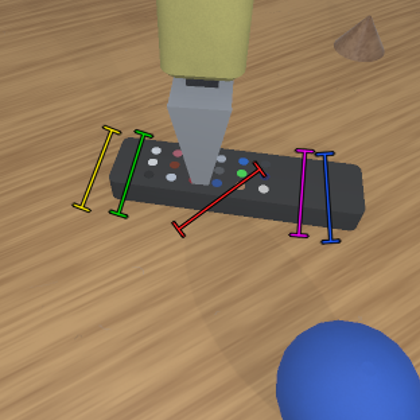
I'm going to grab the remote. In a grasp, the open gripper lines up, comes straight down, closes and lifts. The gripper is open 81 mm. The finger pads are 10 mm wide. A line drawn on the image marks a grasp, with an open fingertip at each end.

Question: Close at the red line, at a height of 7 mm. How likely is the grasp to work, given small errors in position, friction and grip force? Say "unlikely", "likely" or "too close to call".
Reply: unlikely
